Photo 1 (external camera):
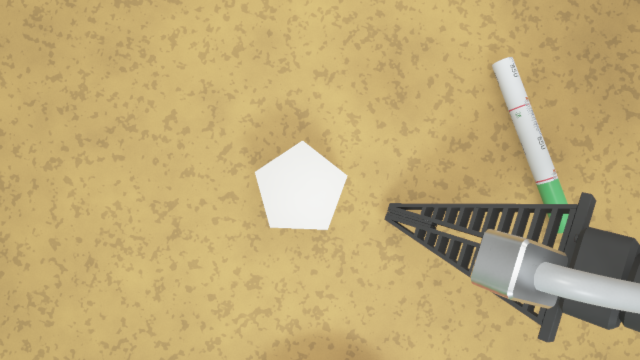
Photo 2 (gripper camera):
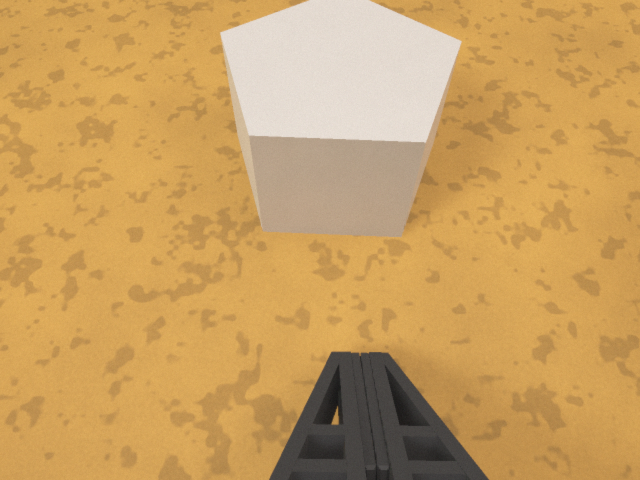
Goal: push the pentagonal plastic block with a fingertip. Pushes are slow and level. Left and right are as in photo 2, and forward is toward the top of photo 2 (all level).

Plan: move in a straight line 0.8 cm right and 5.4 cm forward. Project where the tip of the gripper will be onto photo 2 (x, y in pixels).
[378, 194]

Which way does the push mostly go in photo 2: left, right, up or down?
up

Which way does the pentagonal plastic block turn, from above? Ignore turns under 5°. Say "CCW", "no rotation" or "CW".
CCW

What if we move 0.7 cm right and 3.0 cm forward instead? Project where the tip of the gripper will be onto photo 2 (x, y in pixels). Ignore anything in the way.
[380, 263]

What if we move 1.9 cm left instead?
[276, 372]

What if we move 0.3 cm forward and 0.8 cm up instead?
[361, 348]
